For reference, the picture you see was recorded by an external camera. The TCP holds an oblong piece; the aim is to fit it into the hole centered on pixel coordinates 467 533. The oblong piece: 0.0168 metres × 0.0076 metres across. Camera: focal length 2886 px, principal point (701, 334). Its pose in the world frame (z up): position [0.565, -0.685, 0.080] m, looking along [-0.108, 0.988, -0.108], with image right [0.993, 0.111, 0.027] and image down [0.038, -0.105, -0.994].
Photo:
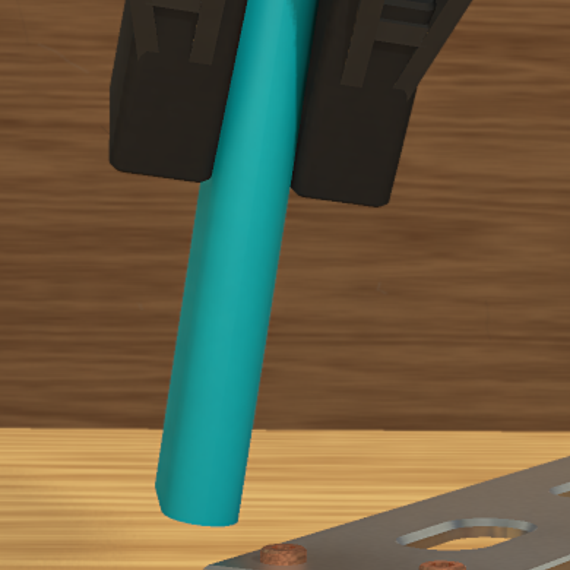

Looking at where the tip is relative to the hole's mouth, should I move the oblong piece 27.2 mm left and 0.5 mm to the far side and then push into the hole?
No. That move goes the wrong way. Swing the oblong piece's tail end 8° left and 5° to the far side, pivoting on its tip. Roll it 38° clockwise, as seen from its tail end. Shift the oblong piece 27.2 mm right and 0.5 mm to the far side. Then push it straight in.
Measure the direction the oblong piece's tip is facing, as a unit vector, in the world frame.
[-0.16, 0.05, -0.99]
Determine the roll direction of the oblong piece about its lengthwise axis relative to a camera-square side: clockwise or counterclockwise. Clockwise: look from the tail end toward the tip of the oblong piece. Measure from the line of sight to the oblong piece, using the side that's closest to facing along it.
Counterclockwise
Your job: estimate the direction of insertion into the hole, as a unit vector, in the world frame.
[0.00, 0.00, -1.00]
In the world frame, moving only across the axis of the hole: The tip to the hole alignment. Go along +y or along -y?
+y
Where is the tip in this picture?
(195, 502)
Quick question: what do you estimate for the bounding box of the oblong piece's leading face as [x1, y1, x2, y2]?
[154, 480, 237, 526]
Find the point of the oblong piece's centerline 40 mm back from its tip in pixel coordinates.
(256, 109)
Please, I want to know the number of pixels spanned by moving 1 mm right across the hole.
9.9
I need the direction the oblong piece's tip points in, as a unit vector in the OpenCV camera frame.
[-0.18, 0.97, 0.17]
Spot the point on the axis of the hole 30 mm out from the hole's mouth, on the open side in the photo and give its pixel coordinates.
(473, 238)
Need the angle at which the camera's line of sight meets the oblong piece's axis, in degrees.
75°
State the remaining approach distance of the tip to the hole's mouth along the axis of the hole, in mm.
3.1 mm
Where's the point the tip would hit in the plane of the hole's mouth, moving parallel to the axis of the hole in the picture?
(195, 533)
